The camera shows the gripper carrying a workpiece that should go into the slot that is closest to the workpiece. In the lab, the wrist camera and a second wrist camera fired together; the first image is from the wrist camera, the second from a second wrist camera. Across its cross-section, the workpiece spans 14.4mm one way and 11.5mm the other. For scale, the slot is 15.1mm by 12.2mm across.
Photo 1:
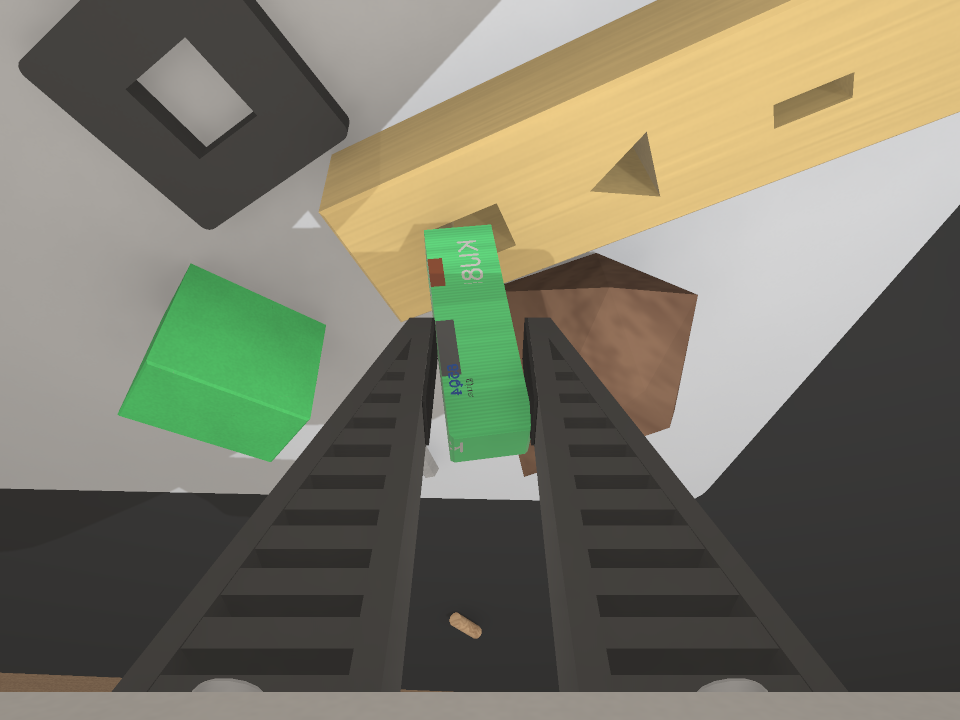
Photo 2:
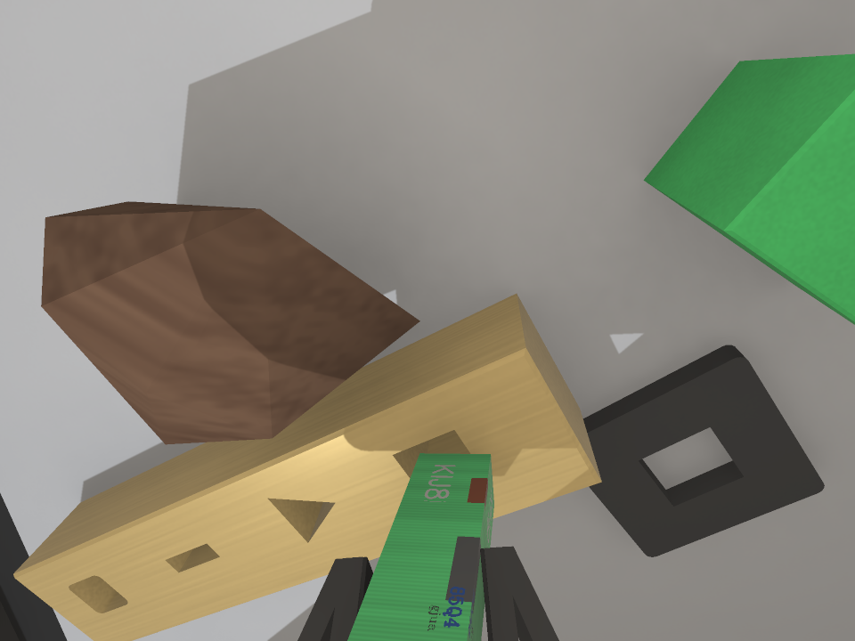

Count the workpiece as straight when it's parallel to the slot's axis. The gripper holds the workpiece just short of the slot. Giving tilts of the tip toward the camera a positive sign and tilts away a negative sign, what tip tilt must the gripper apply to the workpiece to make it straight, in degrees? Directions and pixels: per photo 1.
-11°
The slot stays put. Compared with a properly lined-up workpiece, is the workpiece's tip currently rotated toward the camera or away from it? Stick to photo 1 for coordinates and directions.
The tip is rotated 11° toward the camera.
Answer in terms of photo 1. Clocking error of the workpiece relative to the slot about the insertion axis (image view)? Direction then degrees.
CW 23 deg
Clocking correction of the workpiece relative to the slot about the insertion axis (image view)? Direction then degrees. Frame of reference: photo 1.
CCW 23 deg
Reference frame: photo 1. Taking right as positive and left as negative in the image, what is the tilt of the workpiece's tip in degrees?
-3°
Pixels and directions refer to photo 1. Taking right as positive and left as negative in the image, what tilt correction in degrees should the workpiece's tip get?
3°
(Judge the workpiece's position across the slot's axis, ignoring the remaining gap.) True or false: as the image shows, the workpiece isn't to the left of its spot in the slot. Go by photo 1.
False
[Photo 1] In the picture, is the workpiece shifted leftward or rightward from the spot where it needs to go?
It's shifted leftward.
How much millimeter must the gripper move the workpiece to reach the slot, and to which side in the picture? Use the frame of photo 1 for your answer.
4.3 mm to the right
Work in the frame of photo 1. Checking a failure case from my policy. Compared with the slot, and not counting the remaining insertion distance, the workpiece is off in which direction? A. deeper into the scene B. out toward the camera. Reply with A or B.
B
